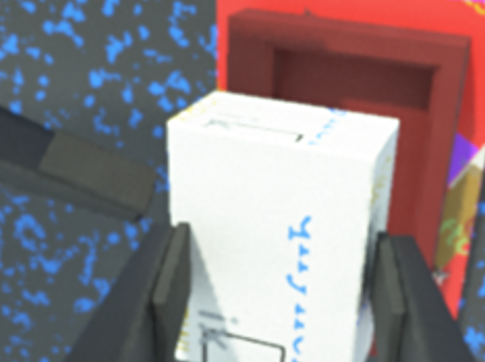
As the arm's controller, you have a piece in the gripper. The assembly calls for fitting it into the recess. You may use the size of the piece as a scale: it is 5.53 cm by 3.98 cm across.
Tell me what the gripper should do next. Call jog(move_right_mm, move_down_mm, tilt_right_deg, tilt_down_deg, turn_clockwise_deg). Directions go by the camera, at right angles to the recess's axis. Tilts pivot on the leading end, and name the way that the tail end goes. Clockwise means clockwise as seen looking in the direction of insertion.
jog(0.1, -0.1, 0, 0, 0)
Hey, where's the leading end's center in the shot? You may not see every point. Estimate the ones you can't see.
[298, 223]
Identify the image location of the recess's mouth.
[341, 166]
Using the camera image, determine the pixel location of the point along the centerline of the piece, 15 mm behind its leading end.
[275, 253]
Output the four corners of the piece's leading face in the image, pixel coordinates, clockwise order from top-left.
[219, 94], [395, 122], [369, 340], [219, 305]
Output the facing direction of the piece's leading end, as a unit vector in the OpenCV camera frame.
[0.29, -0.43, 0.85]
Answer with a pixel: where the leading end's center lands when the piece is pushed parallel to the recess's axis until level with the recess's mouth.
[340, 166]
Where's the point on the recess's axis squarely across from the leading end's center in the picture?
[298, 223]
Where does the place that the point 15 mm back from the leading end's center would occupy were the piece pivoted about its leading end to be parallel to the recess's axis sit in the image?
[275, 253]
